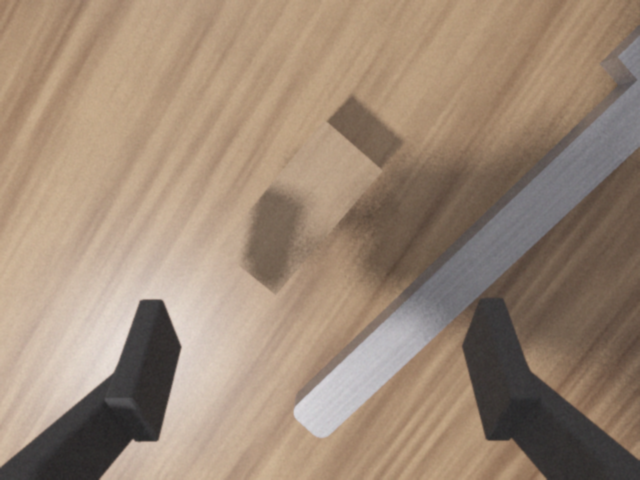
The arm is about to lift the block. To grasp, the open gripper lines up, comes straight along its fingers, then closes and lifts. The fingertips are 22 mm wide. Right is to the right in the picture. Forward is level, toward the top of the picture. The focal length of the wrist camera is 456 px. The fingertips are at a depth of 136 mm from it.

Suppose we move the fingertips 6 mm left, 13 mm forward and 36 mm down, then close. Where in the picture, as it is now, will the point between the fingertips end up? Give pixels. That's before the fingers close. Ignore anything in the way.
(305, 255)

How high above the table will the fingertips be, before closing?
34 mm

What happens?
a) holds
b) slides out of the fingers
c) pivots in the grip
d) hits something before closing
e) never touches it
e

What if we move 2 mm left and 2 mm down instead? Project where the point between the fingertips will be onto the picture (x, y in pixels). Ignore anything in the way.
(314, 321)

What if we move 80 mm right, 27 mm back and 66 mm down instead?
(499, 330)

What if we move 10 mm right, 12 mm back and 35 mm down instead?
(348, 322)

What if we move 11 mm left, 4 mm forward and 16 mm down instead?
(287, 294)

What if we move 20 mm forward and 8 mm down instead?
(321, 253)

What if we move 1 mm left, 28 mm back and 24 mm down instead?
(318, 374)

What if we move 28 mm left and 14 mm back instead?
(229, 367)
